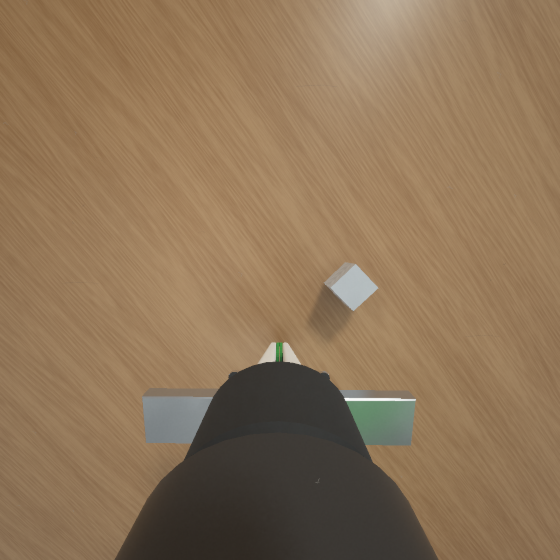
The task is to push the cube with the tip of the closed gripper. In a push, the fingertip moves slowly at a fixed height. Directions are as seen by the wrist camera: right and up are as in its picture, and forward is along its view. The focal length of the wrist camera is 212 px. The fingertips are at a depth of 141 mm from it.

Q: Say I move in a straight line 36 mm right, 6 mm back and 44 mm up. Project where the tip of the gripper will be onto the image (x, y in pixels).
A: [336, 287]

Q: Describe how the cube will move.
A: It slides, and turns clockwise by about 40° (seen from above).

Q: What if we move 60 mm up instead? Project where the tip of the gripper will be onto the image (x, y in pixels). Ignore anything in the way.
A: [279, 263]

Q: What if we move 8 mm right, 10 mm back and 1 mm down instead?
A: [292, 360]
